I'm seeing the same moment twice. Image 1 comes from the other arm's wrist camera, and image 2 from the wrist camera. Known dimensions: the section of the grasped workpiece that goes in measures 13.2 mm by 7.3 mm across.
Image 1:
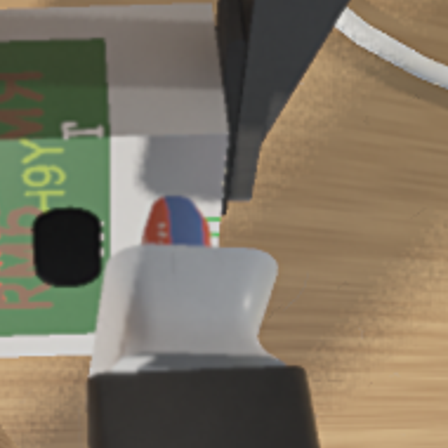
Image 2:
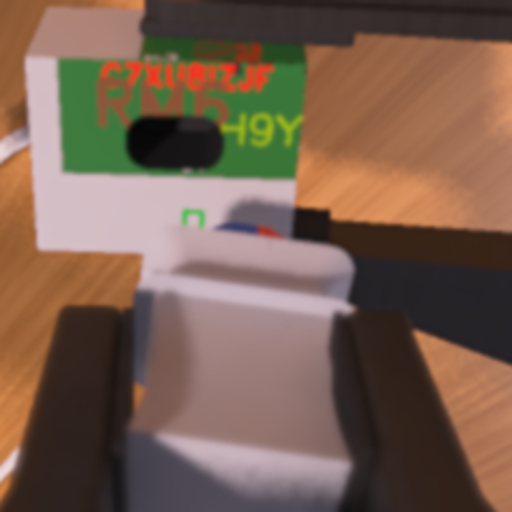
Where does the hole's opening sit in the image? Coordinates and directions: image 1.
(67, 248)

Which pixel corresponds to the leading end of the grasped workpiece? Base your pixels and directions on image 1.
(170, 223)

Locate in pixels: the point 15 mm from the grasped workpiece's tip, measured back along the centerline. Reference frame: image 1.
(178, 331)

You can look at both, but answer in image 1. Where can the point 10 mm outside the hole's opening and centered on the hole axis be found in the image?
(69, 312)

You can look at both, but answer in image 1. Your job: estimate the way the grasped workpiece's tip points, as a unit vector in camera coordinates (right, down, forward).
[-0.03, -0.84, 0.54]

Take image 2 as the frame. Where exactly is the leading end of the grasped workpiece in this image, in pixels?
(245, 239)

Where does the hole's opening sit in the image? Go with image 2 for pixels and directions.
(174, 143)

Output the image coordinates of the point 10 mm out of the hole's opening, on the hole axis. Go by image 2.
(171, 173)

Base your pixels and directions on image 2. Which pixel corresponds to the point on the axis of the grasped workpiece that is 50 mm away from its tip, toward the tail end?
(231, 463)

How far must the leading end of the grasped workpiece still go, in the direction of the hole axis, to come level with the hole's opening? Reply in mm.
6.6 mm

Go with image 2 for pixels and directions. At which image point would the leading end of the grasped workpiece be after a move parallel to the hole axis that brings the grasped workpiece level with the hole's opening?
(245, 218)

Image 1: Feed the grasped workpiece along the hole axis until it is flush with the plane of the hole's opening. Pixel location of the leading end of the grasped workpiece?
(166, 181)

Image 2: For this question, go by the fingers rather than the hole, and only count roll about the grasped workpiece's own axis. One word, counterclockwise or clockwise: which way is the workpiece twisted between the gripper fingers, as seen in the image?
clockwise

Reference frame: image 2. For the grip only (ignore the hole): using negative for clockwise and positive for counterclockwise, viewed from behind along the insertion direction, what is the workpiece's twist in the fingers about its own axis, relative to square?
-5.7°

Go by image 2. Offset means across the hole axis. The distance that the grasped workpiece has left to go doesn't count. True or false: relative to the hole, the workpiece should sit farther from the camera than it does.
False

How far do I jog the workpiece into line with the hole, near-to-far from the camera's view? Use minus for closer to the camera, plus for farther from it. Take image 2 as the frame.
-11.8 mm

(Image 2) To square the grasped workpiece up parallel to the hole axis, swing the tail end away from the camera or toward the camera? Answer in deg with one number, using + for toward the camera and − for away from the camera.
-0.4

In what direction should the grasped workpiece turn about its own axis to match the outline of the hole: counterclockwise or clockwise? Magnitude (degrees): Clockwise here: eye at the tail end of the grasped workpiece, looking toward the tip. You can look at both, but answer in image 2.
Counterclockwise, 5.7°

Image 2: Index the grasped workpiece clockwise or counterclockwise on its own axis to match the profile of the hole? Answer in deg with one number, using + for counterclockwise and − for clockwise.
5.7

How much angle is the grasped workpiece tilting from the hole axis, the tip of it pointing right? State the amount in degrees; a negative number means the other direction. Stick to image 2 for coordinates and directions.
2.6

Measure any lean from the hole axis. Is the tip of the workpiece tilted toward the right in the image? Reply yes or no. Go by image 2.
yes
